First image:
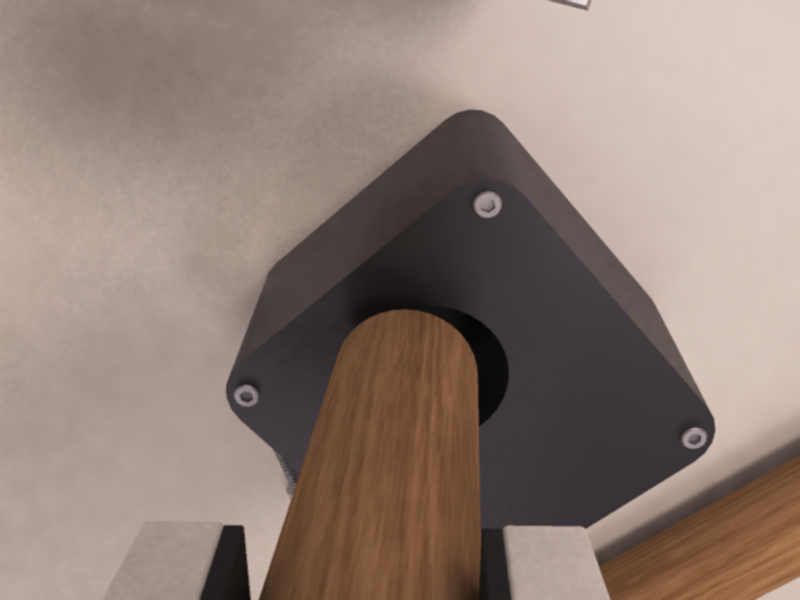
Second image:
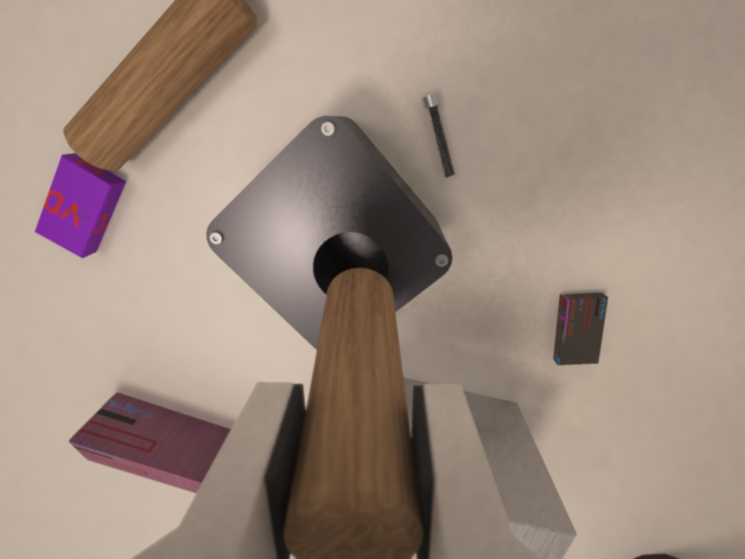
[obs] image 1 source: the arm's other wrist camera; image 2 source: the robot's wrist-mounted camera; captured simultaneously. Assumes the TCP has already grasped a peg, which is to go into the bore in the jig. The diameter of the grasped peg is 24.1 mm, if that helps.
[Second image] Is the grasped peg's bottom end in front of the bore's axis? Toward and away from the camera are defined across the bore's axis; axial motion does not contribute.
No
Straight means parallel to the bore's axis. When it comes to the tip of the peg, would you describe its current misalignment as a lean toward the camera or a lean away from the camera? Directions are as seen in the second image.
Toward
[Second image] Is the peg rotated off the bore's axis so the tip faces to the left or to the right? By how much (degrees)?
4° left
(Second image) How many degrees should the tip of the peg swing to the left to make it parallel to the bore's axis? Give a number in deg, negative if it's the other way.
-4
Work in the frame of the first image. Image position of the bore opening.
(429, 376)
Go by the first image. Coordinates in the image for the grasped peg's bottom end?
(406, 370)
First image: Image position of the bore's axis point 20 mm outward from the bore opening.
(430, 439)
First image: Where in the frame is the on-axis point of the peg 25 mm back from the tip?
(395, 445)
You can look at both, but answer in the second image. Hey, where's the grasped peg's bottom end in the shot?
(360, 295)
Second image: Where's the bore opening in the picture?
(350, 269)
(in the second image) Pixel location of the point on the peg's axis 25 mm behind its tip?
(359, 334)
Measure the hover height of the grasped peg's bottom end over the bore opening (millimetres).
9.5
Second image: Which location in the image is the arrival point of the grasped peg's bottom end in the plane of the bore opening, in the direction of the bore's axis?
(361, 286)
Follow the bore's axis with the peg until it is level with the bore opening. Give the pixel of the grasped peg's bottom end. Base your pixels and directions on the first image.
(407, 343)
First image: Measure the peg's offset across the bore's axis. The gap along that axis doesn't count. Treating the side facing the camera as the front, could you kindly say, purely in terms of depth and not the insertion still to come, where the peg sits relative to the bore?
In front of it
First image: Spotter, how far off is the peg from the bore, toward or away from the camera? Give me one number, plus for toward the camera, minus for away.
+6.8 mm
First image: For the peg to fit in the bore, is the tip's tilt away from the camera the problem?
Yes
